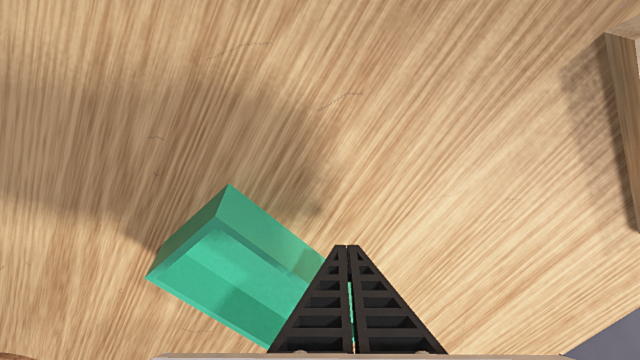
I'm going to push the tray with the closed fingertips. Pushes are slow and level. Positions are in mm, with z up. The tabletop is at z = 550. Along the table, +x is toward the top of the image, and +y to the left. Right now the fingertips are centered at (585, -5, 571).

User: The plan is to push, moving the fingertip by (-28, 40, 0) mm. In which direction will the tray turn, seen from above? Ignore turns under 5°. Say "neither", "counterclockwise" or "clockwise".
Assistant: counterclockwise
